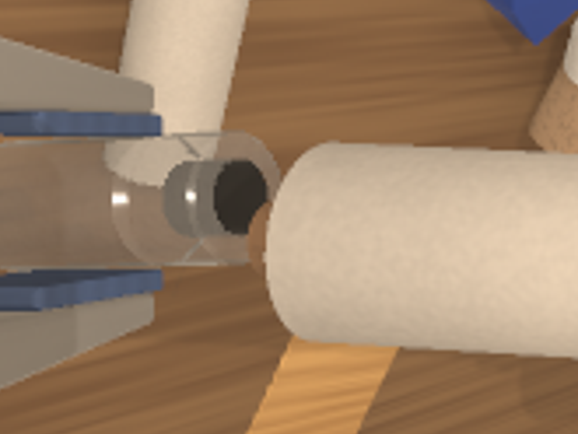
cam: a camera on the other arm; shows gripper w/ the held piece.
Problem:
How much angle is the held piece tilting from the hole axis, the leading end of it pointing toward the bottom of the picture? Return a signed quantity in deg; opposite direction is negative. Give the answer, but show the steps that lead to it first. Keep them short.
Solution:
Leading end at [271, 238]
20 mm back along its center line: [508, 251]
If it were straight, that would be at [501, 230]
The difference has a component of 21.5 px toward the bottom of the picture
At about 12.62 px/mm, that's 21.5 / 12.62 = 1.7 mm
Its back end leans asin(1.7 / 20) = 5° that way, so its leading end points toward the top of the picture
Answer: -5
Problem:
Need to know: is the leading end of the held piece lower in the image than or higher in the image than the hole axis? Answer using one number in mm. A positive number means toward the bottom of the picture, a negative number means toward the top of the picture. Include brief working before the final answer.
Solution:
Leading end at [271, 238], hole at [241, 197]
Gap along the axis ≈ 9.0 mm
Pushed straight in, it lands at [172, 241]
Its miss has a component of 42.2 px toward the bottom of the picture
Scale that way ≈ 11.73 px/mm
Offset = 42.2 / 11.73 = 3.6 mm
Answer: 3.6
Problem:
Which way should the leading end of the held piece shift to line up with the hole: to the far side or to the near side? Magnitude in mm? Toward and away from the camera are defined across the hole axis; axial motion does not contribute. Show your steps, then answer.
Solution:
Leading end at [271, 238], hole at [241, 197]
Gap along the axis ≈ 9.0 mm
Pushed straight in, it lands at [172, 241]
Its miss has a component of 70.2 px to the near side
Scale that way ≈ 8.64 px/mm
Offset = 70.2 / 8.64 = 8.1 mm
Answer: 8.1 mm to the far side
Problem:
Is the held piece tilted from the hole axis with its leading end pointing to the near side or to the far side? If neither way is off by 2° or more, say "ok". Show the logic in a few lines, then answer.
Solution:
Leading end at [271, 238]
20 mm back along its center line: [508, 251]
If it were straight, that would be at [501, 230]
The difference has a component of 7.6 px to the far side
At about 6.49 px/mm, that's 7.6 / 6.49 = 1.2 mm
Its back end leans asin(1.2 / 20) = 3° that way, so its leading end points to the near side
Answer: near side
